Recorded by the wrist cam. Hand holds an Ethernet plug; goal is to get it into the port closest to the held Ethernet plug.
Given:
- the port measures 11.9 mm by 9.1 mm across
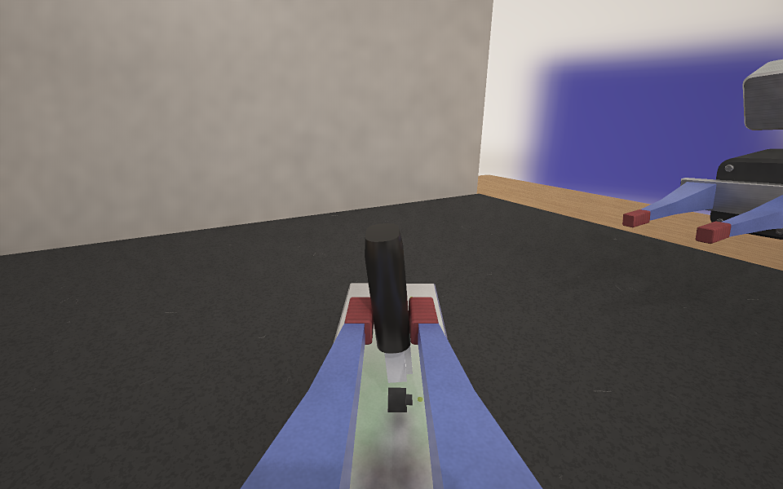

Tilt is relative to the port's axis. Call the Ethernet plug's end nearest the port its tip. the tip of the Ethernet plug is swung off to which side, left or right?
right

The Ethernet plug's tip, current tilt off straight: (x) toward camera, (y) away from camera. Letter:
y

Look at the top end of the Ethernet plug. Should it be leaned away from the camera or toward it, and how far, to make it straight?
Away from the camera, 6 degrees

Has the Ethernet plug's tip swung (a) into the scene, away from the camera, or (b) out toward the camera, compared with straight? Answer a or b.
a

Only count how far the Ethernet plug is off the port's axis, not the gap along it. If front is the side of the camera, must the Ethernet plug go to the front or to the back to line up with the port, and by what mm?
To the front, 2.5 mm.

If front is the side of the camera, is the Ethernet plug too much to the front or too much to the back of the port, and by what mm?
Too much to the back, 2.5 mm.
